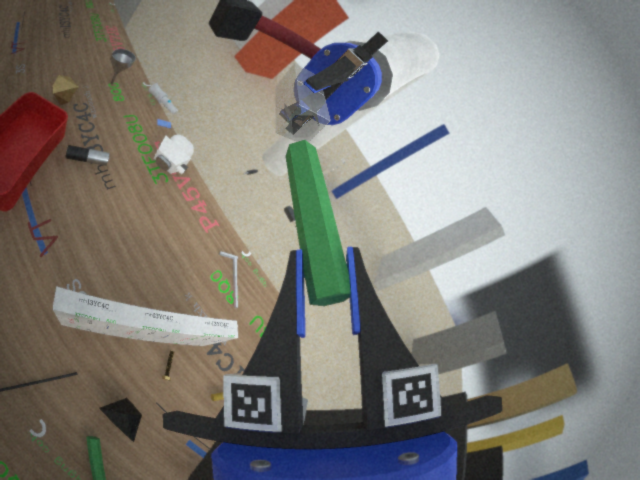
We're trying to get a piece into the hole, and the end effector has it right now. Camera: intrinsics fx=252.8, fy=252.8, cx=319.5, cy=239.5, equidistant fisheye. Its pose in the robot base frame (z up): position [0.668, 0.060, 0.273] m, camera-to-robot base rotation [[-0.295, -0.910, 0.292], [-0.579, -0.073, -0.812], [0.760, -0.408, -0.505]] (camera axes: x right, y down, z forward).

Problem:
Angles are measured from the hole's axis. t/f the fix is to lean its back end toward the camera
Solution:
false
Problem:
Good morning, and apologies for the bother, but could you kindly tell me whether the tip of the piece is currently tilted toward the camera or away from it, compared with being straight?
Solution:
Away
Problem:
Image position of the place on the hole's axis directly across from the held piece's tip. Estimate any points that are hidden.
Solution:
(305, 146)
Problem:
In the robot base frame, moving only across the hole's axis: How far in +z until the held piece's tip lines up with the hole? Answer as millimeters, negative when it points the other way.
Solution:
4
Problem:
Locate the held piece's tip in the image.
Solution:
(300, 151)
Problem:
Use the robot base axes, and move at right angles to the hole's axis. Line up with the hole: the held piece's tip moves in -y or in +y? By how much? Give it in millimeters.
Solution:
+y, 1 mm
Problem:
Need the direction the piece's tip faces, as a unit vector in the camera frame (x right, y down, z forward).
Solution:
[-0.18, -0.86, 0.47]
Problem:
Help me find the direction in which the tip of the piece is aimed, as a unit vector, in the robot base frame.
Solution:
[0.98, -0.21, -0.02]
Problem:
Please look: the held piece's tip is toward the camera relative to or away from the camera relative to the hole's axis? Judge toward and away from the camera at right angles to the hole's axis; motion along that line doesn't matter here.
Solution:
Away
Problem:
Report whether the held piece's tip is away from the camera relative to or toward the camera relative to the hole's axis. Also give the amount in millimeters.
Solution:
Away, 3 mm
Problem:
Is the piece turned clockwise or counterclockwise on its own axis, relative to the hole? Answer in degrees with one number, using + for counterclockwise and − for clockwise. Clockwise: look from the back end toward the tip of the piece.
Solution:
18
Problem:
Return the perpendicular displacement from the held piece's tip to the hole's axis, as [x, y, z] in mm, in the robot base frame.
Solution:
[-0.1, 0.8, 3.7]
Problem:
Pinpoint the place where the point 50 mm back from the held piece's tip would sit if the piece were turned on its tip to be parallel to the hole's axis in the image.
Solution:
(311, 250)
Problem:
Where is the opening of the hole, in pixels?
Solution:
(302, 126)
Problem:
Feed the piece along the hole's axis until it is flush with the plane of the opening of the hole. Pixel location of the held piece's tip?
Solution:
(298, 131)
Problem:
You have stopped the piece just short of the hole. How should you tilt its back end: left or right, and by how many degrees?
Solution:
Left, 4°
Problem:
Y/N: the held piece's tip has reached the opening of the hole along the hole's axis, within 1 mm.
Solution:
No
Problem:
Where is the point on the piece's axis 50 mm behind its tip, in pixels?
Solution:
(319, 244)
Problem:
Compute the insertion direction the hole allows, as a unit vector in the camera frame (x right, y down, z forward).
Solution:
[-0.12, -0.91, 0.40]
